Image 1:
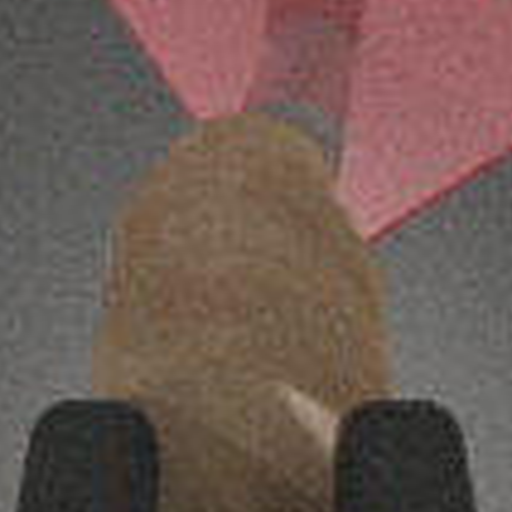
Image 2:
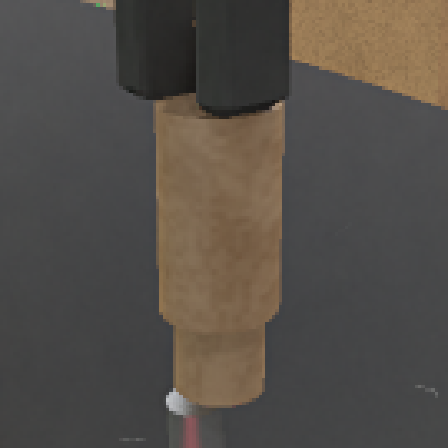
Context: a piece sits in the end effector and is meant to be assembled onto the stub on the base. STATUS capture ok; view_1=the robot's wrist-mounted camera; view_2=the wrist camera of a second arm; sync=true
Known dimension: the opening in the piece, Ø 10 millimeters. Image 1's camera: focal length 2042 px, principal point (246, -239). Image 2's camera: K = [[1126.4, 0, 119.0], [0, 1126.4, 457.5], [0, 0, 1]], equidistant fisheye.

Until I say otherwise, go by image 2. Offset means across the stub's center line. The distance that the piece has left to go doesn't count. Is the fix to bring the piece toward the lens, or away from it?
Away from the lens, 0.6 mm.

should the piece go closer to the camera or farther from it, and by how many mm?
farther from the camera, 0.6 mm

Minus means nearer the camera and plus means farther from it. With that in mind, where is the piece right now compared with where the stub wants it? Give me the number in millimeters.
-0.6 mm

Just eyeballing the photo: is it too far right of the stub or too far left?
It's too far right.

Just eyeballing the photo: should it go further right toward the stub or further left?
It should go further left.

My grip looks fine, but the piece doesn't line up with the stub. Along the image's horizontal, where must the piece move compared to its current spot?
To the left of it.

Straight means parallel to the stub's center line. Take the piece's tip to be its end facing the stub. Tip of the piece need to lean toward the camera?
No

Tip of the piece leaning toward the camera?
Yes

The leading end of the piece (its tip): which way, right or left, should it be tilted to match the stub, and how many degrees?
Right, 1.8°

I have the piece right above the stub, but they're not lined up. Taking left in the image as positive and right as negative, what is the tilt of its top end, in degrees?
-1.8°

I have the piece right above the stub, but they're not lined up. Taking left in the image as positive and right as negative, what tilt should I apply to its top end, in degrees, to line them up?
1.8°
